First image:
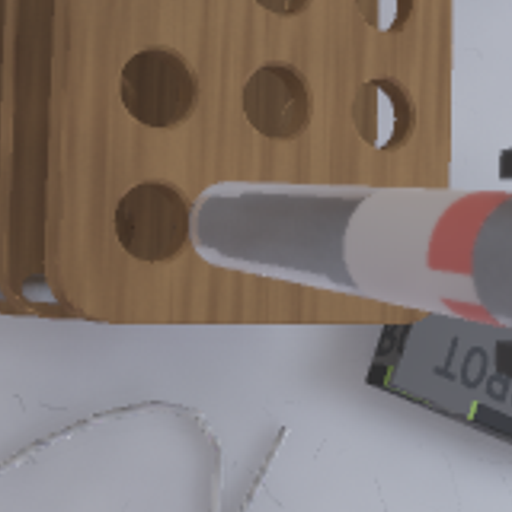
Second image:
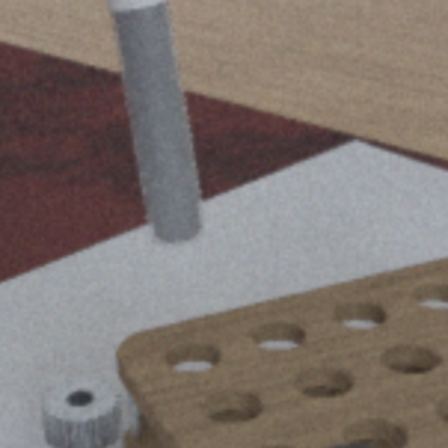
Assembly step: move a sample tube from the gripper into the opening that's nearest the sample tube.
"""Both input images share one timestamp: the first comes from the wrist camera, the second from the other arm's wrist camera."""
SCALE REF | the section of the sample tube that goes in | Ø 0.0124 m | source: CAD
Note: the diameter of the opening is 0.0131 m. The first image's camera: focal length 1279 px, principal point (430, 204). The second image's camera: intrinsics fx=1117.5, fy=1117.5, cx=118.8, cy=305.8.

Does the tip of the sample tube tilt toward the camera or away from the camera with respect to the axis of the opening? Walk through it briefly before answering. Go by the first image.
If it were straight, the sample tube would be seen about 27° from end-on
It's seen about 20° from end-on
Its tail end leans 27 - 20 = 7° toward the camera, so its tip points away from the camera
Final answer: away
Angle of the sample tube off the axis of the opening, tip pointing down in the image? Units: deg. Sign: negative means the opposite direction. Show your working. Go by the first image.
Tip at (227, 224)
50 mm back along its center line: (386, 244)
If it were straight, that would be at (431, 209)
The difference has a component of 30.1 px down in the image
At about 9.01 px/mm, that's 30.1 / 9.01 = 3.3 mm
Its tail end leans asin(3.3 / 50) = 4° that way, so its tip points up in the image
Final answer: -4
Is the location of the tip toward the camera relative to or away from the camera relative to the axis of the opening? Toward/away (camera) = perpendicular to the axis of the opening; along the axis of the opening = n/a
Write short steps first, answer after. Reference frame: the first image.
The first image: tip at (227, 224), opening at (154, 221)
The second image: tip at (179, 237), opening at (193, 354)
Let g be the gap along the axis, d the offset away from the first image's camera, and s the offset downward in the first image
s ≈ 1.2 mm
In the first image it looks 10.2 mm out along the axis: 0.4 g + 0.92 d - 0.01 s = 10.2
In the second image it looks 26.3 mm out along the axis: 0.84 g - 0.47 d - 0.25 s = 26.3
Solving: g = 30.5 mm, d = -2.1 mm
Final answer: toward
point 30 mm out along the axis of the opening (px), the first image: (239, 214)
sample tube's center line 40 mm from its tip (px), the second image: (148, 62)
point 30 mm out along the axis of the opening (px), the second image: (188, 240)
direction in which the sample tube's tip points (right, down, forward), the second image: [0.18, 0.89, 0.42]
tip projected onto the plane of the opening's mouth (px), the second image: (184, 351)
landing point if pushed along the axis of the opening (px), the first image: (142, 230)
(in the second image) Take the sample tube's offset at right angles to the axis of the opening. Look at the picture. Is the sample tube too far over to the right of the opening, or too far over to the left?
left
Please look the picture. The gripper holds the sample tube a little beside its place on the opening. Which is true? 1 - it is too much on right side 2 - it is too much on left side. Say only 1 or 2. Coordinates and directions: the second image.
2
